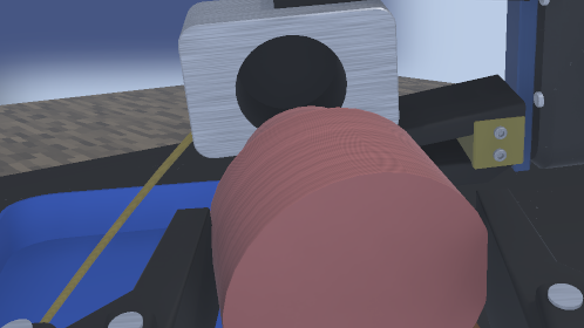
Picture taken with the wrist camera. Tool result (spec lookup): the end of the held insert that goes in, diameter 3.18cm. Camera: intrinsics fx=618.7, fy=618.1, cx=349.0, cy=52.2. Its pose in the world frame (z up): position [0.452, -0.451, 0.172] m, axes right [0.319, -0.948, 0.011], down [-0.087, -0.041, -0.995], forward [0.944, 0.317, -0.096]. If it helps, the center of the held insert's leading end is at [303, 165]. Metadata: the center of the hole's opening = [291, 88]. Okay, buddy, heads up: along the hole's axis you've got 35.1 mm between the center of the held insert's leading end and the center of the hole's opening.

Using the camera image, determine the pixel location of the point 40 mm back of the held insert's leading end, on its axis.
[353, 271]

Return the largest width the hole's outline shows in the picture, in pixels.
112 px

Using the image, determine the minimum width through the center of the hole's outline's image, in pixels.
102 px

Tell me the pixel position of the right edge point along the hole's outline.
[346, 77]

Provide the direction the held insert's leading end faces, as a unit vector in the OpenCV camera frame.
[-0.29, -0.31, 0.91]

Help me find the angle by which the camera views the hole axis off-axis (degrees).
23°

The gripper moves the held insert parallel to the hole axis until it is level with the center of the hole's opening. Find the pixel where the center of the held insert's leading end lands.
[292, 105]

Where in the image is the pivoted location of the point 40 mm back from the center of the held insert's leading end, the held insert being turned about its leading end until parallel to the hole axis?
[323, 277]

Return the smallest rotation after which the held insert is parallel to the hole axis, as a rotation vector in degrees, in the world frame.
[2, 0, -8]

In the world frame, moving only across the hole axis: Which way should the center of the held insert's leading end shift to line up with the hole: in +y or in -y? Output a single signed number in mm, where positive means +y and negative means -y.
-0.3

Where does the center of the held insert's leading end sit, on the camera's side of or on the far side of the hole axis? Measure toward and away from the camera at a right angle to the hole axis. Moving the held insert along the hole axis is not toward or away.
Far side

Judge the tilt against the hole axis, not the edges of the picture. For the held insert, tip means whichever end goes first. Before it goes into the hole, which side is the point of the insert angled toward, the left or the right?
It's angled toward the left.

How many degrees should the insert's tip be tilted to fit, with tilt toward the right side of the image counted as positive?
8°

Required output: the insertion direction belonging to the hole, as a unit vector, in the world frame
[0.86, 0.46, 0.24]
